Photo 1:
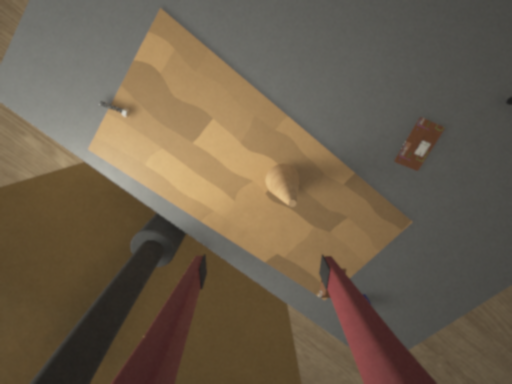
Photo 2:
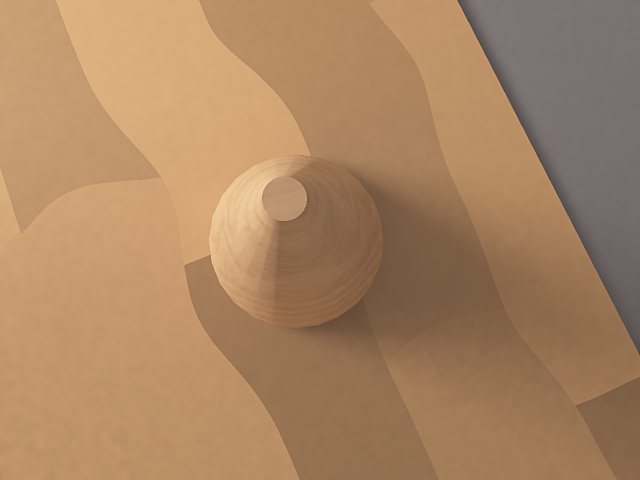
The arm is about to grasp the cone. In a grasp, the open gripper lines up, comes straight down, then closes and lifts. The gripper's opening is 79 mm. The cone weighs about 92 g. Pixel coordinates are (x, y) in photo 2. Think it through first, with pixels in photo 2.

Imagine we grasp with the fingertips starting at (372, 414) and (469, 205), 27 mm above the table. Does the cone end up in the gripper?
Way in: clear.
Between the pads: nothing. They close 16 mm to the side of it.
Answer: No.
